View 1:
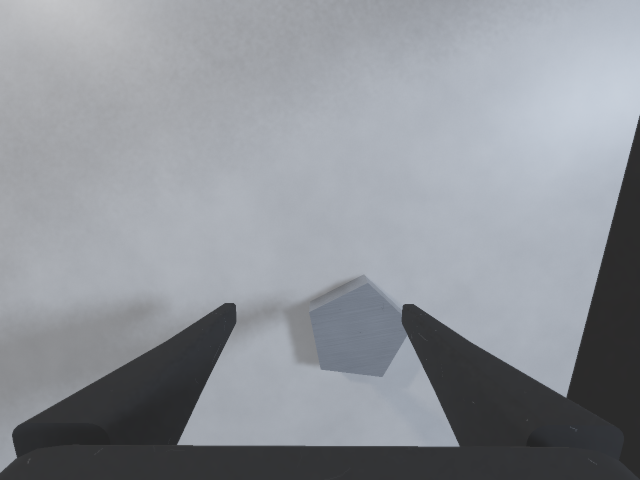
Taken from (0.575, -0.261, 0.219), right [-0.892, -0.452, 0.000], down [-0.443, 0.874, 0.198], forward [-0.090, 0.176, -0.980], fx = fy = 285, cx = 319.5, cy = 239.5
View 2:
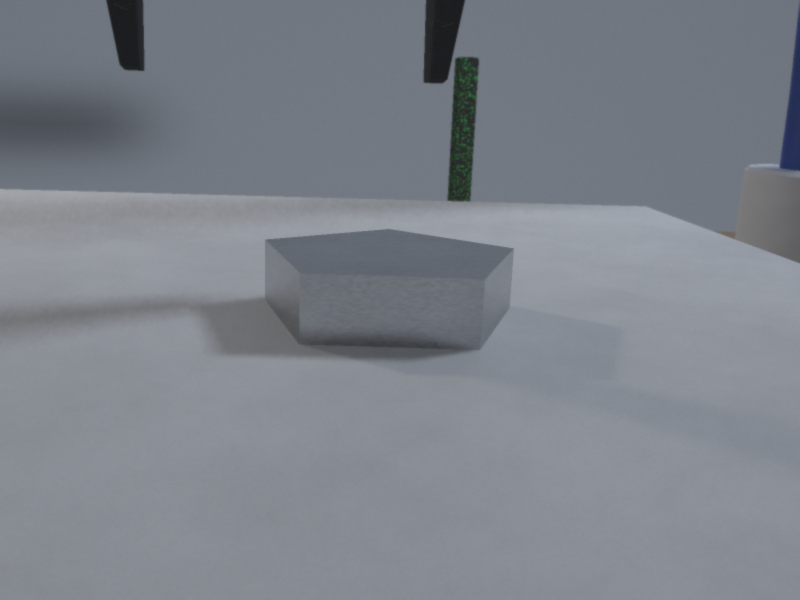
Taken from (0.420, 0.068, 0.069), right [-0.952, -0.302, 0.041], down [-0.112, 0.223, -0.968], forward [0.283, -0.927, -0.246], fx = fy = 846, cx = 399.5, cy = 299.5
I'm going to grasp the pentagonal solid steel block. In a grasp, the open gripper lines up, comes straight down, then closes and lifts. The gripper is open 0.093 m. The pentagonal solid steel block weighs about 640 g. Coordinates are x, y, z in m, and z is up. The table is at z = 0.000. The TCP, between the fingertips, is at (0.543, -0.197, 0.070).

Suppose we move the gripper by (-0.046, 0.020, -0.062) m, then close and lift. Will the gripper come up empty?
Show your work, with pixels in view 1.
Open fingertips: (301, 323) and (417, 323)
Their height above the table: 0.008 m
Way in: clear.
The fingers overlap it by 0.011 m from their tips.
Width at the pads: 0.076 m
Once gripped, the pads press on it about 5° from head-on.
Weight: about 640 g
Center of mass: (357, 327), 0.003 m horizontally from the middle of where it's gripped
The pads can hold that.
Answer: No.
